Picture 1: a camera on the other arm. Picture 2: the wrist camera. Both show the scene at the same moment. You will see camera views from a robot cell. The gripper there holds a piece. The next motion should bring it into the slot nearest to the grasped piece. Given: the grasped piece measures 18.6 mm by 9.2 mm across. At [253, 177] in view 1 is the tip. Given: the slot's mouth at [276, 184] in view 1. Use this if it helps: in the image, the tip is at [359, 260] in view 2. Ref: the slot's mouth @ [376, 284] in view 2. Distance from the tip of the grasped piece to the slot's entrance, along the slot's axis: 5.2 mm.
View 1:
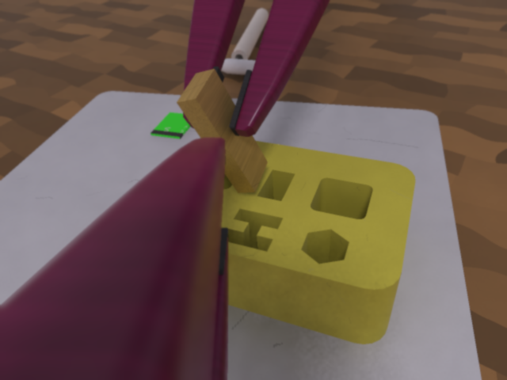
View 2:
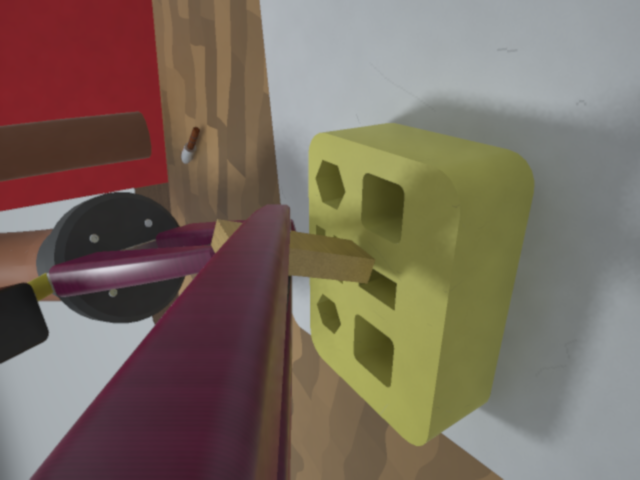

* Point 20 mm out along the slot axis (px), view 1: [275, 149]
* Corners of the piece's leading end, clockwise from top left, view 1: [251, 163], [267, 162], [255, 192], [238, 193]
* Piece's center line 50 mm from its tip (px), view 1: [198, 89]
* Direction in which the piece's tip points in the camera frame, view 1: [0.42, 0.66, 0.62]
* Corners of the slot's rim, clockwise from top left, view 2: [359, 260], [397, 283], [394, 311], [358, 286]
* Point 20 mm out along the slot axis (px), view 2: [333, 301]
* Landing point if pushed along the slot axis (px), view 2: [370, 257]
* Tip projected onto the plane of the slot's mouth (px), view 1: [253, 186]
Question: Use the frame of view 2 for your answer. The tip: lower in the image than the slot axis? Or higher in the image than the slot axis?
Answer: Higher
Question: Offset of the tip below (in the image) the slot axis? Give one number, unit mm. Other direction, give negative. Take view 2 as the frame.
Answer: -10.4
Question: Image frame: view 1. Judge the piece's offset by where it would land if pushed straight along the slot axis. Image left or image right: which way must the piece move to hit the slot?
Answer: Image right
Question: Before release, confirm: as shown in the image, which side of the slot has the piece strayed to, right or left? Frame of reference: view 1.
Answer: Left
